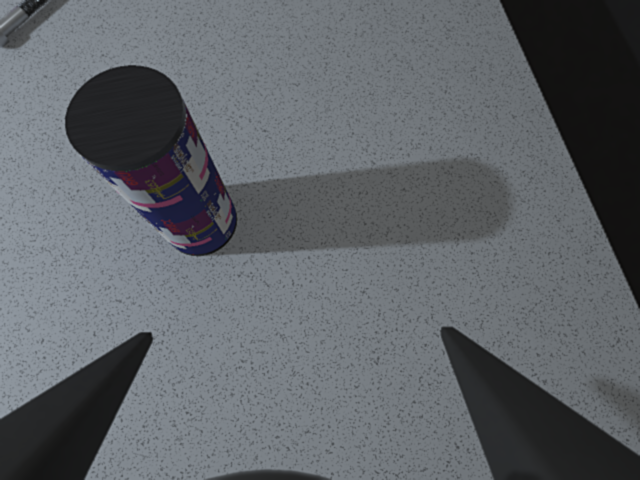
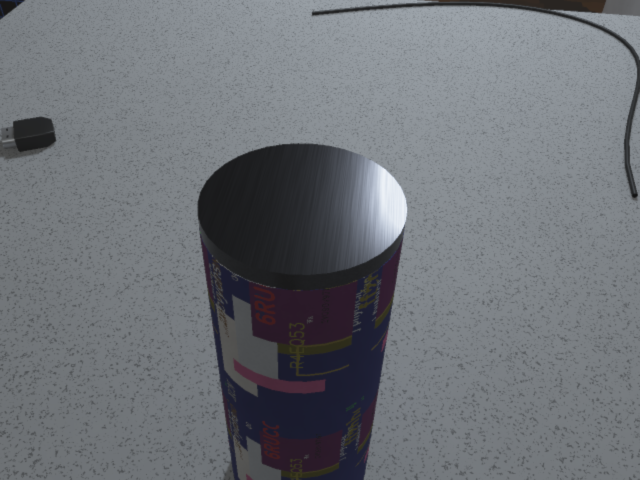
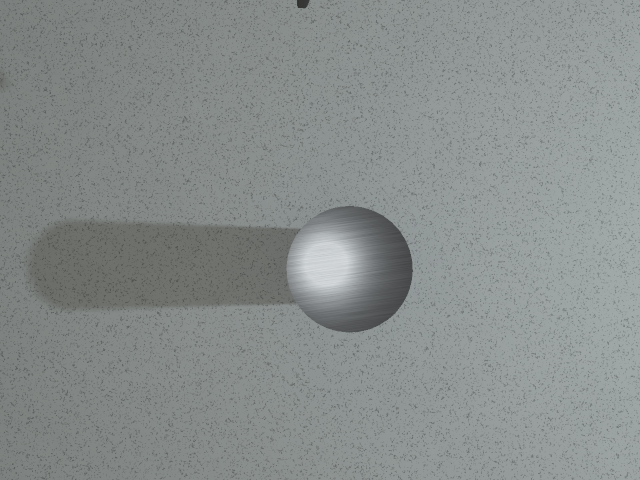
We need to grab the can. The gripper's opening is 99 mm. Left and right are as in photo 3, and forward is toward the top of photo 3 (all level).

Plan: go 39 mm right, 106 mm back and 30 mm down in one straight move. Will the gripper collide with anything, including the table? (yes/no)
yes
